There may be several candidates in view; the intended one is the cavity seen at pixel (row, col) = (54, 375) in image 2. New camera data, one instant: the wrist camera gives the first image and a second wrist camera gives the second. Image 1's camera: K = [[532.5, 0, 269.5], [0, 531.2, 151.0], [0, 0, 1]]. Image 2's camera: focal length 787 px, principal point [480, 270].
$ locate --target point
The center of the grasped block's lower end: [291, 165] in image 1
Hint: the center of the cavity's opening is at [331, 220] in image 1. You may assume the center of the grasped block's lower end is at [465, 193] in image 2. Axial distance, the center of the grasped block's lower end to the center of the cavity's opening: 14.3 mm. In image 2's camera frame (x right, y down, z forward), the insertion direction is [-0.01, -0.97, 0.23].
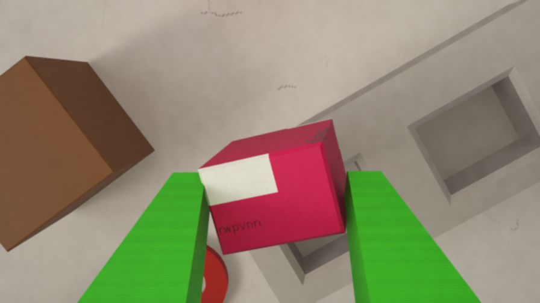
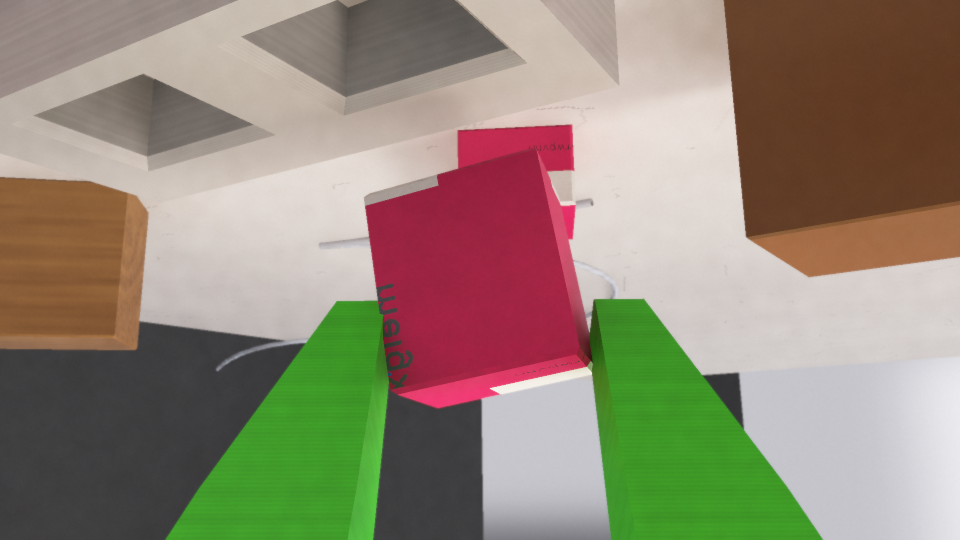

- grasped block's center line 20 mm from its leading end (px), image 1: [278, 186]
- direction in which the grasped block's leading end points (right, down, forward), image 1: [0.18, -0.22, 0.96]
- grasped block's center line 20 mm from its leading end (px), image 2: [487, 312]
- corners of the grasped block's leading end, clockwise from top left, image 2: [369, 193], [531, 147], [553, 192], [410, 230]
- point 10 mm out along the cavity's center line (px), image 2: [374, 121]
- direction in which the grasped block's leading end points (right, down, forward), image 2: [-0.17, -0.93, 0.31]
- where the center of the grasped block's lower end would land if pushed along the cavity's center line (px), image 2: [464, 110]
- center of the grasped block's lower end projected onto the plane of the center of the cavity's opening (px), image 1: [290, 157]

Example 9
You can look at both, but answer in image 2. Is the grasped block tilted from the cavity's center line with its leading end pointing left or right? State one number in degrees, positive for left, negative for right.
9

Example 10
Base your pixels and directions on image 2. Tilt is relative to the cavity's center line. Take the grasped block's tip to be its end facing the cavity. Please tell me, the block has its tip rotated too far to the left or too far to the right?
Too far to the left.

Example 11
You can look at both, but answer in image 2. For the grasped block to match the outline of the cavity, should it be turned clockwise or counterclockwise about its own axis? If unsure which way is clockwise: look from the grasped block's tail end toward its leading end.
counterclockwise

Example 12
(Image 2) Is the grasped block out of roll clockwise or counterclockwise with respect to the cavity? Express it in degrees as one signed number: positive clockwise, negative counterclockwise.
16

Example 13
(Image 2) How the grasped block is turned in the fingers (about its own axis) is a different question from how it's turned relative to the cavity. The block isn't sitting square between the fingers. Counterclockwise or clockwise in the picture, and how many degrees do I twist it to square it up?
Clockwise, 14°

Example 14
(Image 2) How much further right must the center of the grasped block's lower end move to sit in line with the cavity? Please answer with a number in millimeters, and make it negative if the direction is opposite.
-13.4

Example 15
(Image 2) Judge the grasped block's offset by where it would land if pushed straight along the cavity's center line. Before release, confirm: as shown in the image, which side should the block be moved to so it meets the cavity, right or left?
Left

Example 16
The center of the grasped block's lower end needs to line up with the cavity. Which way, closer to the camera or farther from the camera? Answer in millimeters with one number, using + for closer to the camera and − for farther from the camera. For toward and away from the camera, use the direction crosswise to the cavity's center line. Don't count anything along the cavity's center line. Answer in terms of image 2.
17.6

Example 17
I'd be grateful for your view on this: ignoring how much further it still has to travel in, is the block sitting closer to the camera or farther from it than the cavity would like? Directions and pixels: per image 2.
farther

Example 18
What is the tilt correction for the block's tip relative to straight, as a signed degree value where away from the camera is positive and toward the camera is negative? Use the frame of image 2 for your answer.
-6°

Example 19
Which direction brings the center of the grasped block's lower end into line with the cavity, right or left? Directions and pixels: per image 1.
right
